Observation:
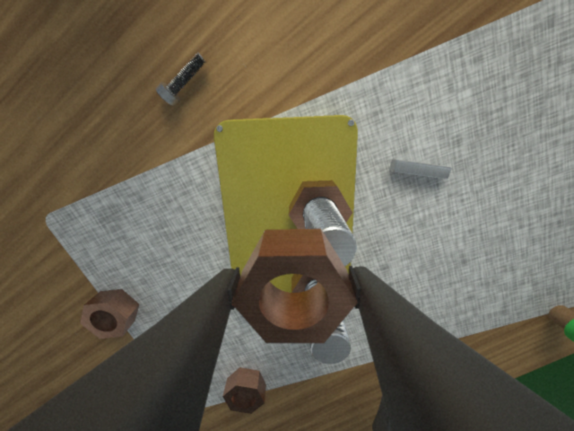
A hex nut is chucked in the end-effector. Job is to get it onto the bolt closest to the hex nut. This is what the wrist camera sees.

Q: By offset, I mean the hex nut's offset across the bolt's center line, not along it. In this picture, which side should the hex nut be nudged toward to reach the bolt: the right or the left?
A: It should be nudged toward the right.
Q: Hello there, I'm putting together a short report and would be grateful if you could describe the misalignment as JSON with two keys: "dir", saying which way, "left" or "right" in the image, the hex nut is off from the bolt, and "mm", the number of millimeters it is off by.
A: {"dir": "left", "mm": 19}
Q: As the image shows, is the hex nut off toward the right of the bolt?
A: No
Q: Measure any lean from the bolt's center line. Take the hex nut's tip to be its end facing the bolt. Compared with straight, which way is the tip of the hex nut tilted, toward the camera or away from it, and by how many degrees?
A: Toward the camera, 3°
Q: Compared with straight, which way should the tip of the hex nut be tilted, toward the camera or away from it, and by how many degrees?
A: Away from the camera, 3°
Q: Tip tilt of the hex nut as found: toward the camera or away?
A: As found, the tip is tilted 3° toward the camera.
